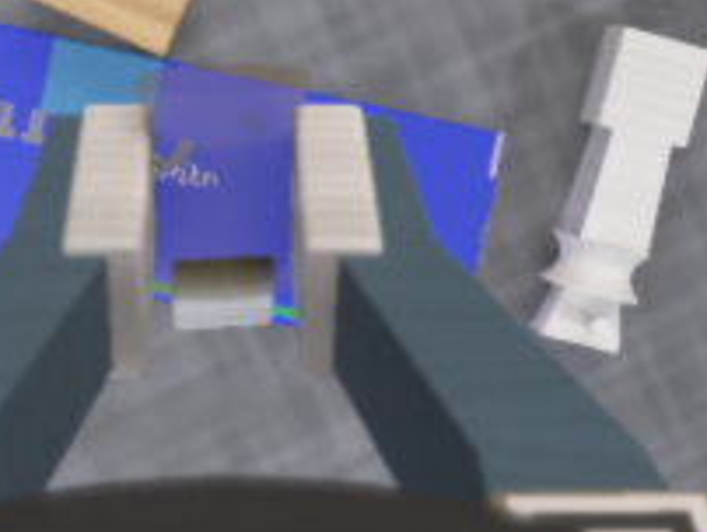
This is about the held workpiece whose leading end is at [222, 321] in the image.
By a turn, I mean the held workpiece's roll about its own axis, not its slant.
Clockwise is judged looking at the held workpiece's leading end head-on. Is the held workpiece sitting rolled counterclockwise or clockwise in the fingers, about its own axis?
clockwise

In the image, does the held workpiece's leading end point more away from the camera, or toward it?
away
